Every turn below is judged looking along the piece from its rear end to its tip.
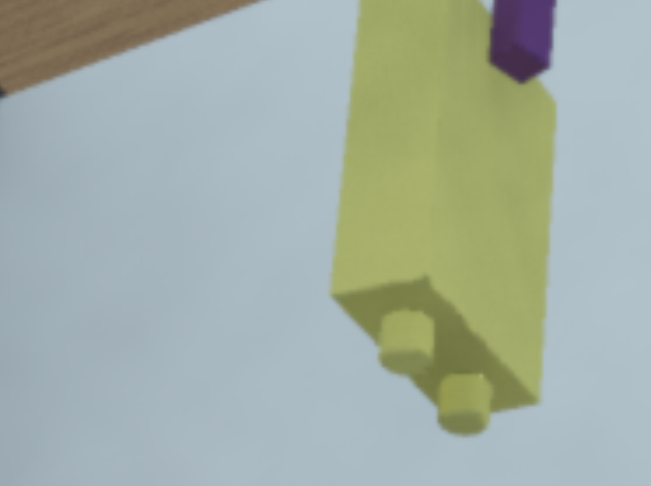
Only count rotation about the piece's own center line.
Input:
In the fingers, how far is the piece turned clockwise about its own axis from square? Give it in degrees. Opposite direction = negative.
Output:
-20

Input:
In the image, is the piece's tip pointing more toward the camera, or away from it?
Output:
toward

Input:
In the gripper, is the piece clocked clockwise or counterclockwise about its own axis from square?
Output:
counterclockwise
